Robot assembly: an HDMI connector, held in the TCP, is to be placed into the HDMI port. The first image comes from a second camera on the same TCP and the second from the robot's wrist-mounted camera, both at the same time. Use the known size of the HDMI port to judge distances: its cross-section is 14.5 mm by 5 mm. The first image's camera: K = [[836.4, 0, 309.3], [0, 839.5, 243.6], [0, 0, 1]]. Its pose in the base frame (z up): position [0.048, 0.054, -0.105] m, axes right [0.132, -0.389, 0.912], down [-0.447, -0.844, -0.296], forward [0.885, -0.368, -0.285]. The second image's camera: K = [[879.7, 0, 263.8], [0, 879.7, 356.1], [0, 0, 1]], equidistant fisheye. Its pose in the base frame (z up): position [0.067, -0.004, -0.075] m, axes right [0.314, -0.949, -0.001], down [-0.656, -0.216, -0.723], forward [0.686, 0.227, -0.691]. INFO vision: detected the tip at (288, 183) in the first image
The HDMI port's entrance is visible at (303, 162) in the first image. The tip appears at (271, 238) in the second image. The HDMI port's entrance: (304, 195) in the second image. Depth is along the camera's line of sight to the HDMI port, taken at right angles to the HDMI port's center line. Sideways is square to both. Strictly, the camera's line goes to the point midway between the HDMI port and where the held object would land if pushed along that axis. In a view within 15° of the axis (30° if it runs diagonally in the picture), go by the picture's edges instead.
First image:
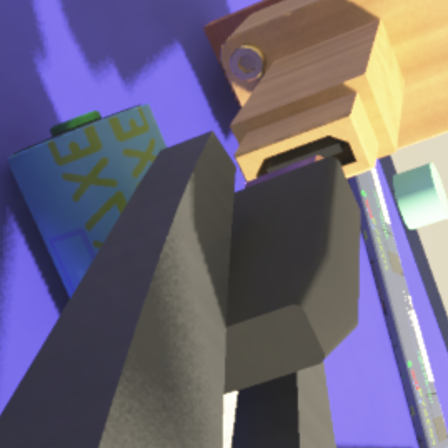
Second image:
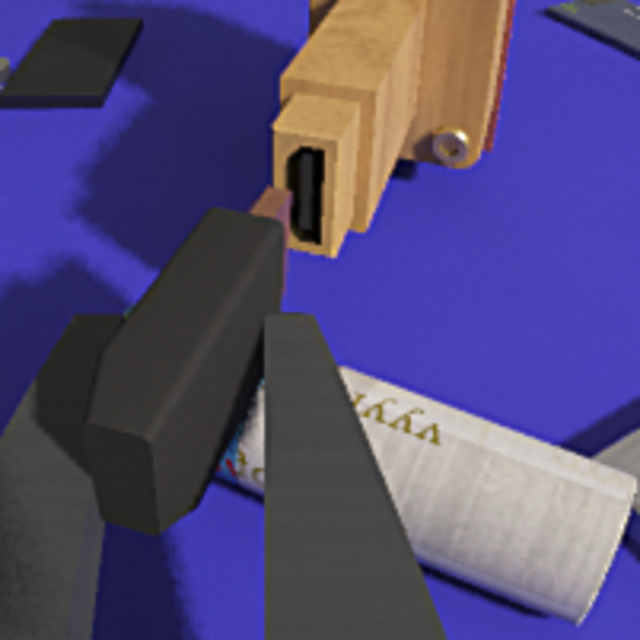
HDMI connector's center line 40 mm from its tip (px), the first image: (249, 349)
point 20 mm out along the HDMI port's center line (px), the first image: (279, 222)
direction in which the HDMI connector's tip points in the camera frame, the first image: [0.06, -0.42, 0.90]
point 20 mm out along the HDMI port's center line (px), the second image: (252, 291)
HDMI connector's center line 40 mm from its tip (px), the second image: (125, 476)
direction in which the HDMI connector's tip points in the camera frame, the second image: [0.31, -0.60, 0.74]
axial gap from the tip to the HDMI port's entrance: 10.0 mm
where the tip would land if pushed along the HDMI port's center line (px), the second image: (295, 194)
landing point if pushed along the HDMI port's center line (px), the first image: (299, 155)
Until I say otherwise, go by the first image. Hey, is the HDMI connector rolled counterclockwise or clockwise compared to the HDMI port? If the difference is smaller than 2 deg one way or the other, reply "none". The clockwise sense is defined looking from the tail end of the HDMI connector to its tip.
none
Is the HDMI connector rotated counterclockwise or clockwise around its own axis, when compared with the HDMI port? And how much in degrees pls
0 deg
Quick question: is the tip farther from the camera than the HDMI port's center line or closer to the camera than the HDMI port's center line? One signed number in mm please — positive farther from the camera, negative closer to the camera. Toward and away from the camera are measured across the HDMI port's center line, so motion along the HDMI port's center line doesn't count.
-0.8
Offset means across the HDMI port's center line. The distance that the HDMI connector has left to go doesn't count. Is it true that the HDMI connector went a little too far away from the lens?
No
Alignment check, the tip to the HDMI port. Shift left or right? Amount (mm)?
right, 0.8 mm
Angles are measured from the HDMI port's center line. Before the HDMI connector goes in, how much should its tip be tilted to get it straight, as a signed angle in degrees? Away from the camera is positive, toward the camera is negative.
-3°
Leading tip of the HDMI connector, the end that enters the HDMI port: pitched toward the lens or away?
Away
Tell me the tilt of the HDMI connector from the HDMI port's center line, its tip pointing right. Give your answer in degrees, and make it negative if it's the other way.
-3
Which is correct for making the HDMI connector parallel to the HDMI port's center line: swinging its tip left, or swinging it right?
right
